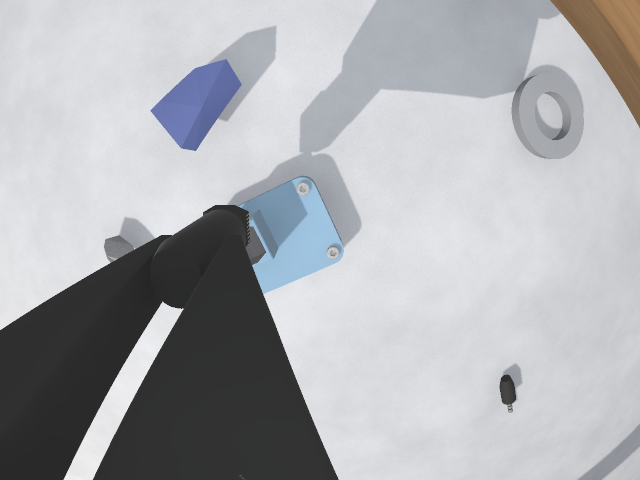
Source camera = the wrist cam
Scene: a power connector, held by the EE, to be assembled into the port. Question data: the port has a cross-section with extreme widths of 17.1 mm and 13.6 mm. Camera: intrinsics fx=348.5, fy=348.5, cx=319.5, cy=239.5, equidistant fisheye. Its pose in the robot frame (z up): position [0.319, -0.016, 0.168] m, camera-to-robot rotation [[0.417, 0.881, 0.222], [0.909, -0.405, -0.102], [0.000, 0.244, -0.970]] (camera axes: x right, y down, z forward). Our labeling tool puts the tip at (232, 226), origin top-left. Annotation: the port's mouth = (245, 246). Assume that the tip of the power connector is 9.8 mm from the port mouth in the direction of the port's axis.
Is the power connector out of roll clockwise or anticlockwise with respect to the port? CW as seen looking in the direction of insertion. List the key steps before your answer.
Across its tip, its midline runs from (231, 204) to (234, 247)
Matched to the port, that would run from (222, 206) to (242, 245)
So it's rolled about 25° clockwise
So: Clockwise

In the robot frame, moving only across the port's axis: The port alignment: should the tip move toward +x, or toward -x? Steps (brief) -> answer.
Move to the right ≈ 2.5 mm, along [0.42, 0.91, 0.00]
Move toward the bottom of the picture ≈ 10.5 mm, along [0.91, -0.42, 0.00]
x: 2.5 × 0.42 + 10.5 × 0.91 = 10.6 mm
So: +x

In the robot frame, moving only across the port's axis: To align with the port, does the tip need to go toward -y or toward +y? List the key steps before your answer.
Move to the right ≈ 2.5 mm, along [0.42, 0.91, 0.00]
Move toward the bottom of the picture ≈ 10.5 mm, along [0.91, -0.42, 0.00]
y: 2.5 × 0.91 + 10.5 × -0.42 = -2.1 mm
So: -y

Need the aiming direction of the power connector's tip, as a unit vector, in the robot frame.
[-0.02, 0.05, -1.00]

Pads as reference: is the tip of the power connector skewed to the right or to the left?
Right

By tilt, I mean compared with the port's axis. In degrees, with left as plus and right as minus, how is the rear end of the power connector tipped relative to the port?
+2°

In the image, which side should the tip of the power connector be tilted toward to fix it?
Left

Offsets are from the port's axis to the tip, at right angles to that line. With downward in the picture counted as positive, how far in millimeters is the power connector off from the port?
-10.5 mm

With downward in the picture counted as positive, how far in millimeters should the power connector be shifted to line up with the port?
+10.5 mm

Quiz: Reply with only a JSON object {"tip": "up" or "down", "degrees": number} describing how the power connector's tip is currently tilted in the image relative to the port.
{"tip": "up", "degrees": 2}

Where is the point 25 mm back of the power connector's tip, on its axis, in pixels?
(211, 245)

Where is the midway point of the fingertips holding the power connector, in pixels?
(203, 254)

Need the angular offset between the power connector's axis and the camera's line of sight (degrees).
21

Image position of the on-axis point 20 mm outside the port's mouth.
(234, 260)

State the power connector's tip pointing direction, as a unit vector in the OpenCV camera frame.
[0.03, -0.28, 0.96]

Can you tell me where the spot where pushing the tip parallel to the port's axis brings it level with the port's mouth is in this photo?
(238, 221)

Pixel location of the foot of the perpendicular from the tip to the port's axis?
(240, 252)
